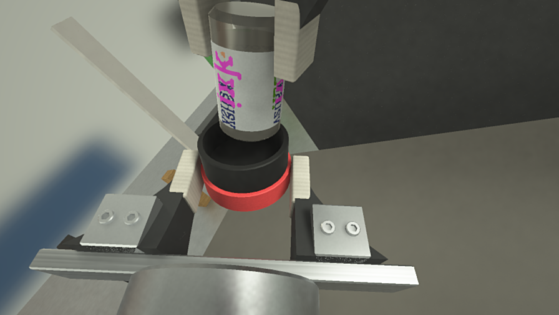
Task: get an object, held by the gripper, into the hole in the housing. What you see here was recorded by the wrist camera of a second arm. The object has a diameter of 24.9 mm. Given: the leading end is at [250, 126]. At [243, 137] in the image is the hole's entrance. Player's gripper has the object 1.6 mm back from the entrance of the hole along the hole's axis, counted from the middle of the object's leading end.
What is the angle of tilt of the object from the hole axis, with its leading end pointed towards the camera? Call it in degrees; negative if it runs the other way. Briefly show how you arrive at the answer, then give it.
If it were straight, the object would be seen about 54° from end-on
It's seen about 55° from end-on
Its rear end leans 55 - 54 = 1° further from the camera, so its leading end points nearer to the camera
So: 1

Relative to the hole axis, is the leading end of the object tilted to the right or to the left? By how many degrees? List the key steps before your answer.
Leading end at [250, 126]
30 mm back along its center line: [250, 52]
If it were straight, that would be at [243, 52]
The difference has a component of 7.1 px to the right
At about 3.0 px/mm, that's 7.1 / 3.0 = 2.4 mm
Its rear end leans asin(2.4 / 30) = 5° that way, so its leading end points to the left
So: left, 5 degrees

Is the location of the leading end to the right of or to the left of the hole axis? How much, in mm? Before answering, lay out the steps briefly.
Leading end at [250, 126], hole at [243, 137]
Gap along the axis ≈ 1.6 mm
Pushed straight in, it lands at [250, 129]
Its miss has a component of 7.7 px to the right
Scale that way ≈ 2.41 px/mm
Offset = 7.7 / 2.41 = 3.2 mm
So: right, 3.2 mm

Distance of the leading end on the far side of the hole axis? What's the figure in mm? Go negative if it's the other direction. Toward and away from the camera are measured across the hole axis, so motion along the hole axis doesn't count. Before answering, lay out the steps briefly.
Leading end at [250, 126], hole at [243, 137]
Gap along the axis ≈ 1.6 mm
Pushed straight in, it lands at [250, 129]
Its miss has a component of 7.0 px further from the camera
Scale that way ≈ 1.45 px/mm
Offset = 7.0 / 1.45 = 4.8 mm
So: 4.8

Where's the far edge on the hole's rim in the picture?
[241, 114]

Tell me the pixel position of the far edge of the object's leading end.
[248, 113]

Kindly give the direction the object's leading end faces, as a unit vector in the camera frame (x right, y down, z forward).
[-0.09, 0.74, 0.66]

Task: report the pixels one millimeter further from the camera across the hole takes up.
1.5

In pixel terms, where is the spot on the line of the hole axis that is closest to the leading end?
[243, 133]
